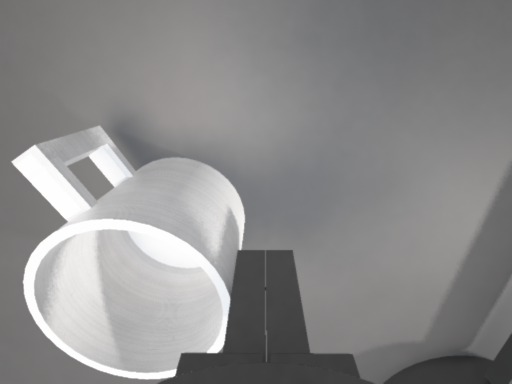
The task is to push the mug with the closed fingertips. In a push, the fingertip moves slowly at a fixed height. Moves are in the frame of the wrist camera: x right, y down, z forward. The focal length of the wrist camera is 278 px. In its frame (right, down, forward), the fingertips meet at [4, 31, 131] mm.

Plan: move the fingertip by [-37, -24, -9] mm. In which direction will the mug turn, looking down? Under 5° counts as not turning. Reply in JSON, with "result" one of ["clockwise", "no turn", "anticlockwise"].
{"result": "anticlockwise"}

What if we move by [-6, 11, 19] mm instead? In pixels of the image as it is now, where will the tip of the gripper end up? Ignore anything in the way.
[252, 270]

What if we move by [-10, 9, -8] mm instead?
[242, 282]
